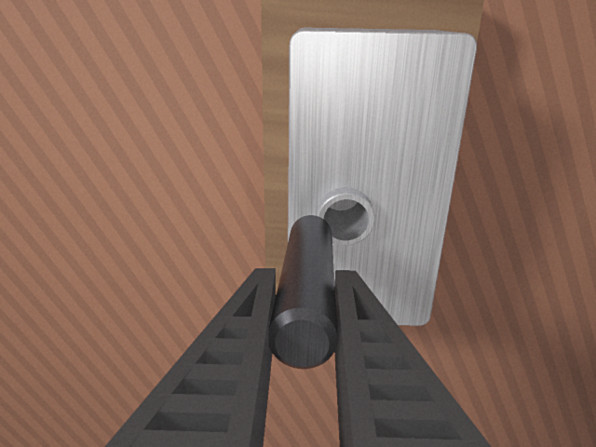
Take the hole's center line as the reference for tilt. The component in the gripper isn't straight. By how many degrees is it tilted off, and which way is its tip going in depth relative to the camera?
7.3°, tip away from the camera
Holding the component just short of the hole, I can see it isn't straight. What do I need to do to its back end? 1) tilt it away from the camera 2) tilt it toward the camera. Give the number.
1
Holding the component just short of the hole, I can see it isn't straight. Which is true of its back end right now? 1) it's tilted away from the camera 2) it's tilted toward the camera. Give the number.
2
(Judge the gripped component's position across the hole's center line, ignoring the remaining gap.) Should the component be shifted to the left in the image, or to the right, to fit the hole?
It should be shifted to the right.
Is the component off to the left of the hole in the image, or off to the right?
It's off to the left.
